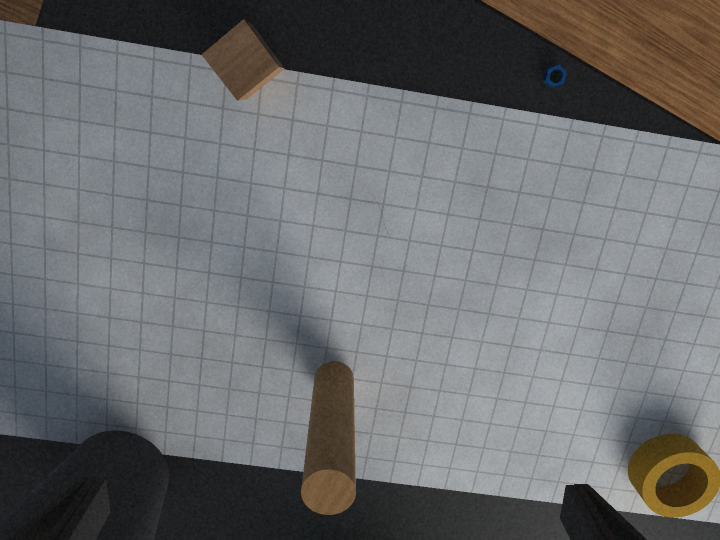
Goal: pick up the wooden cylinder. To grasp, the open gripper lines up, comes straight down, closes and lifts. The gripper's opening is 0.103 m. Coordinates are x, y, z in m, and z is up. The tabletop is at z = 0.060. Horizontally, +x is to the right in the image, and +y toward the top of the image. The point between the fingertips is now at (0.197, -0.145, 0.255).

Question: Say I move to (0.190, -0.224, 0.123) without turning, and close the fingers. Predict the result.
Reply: It's held firmly, and lifts cleanly.

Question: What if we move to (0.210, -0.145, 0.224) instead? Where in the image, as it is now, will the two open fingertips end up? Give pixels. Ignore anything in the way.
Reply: (199, 417) and (566, 423)

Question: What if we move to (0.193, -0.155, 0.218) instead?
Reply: (150, 434) and (499, 440)

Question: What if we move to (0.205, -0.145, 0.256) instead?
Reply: (138, 498) and (594, 504)

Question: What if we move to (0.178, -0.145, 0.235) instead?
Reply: (64, 441) and (462, 448)

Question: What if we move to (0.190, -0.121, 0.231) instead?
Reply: (103, 349) and (511, 358)

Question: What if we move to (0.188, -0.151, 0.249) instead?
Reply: (83, 497) and (514, 502)
